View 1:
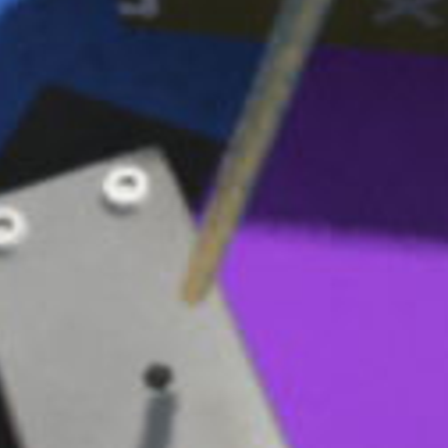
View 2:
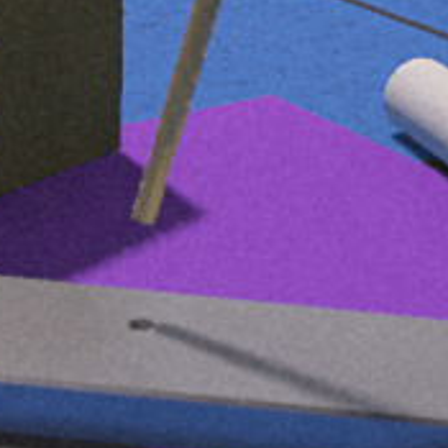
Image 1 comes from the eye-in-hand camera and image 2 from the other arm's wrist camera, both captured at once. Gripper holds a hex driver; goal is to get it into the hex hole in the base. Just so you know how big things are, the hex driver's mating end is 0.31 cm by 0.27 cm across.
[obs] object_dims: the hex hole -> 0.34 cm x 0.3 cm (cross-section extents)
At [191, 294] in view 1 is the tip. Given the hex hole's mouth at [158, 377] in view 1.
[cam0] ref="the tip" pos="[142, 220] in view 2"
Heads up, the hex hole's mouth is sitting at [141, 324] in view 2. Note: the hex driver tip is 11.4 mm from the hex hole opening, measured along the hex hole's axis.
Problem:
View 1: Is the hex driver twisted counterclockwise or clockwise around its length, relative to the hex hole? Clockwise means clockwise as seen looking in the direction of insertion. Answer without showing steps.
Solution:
clockwise
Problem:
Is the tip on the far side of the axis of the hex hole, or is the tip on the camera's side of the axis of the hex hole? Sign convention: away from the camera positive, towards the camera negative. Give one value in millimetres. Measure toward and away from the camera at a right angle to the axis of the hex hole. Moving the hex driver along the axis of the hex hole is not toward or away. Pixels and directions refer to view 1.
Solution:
+1.8
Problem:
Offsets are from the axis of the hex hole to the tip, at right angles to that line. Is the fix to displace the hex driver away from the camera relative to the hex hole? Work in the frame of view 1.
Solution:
No
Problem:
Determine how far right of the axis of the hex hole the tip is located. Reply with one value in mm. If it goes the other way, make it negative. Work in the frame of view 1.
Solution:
+4.8
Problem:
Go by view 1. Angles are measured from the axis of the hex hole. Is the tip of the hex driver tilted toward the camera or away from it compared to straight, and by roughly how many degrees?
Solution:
Away from the camera, 11.9°
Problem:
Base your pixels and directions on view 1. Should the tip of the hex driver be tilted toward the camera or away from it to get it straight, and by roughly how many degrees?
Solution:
Toward the camera, 11.9°
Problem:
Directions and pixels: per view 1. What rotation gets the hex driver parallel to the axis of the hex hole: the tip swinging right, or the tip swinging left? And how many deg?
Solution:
11.7 degrees right
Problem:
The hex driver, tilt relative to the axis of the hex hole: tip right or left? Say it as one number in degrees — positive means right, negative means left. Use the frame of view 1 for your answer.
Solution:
-11.7
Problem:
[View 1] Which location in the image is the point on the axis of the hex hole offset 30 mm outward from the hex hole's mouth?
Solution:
[124, 209]
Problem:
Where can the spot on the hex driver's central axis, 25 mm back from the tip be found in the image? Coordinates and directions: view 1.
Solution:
[235, 183]
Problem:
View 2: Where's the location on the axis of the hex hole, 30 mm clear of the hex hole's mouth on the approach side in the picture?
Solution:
[144, 83]
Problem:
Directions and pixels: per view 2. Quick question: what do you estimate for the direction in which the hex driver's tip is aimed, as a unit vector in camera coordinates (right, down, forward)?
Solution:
[-0.32, 0.89, 0.31]
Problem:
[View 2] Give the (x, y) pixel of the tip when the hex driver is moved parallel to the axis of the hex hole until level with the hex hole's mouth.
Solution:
[141, 305]
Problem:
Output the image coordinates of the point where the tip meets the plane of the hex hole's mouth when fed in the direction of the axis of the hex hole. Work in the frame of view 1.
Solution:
[201, 353]
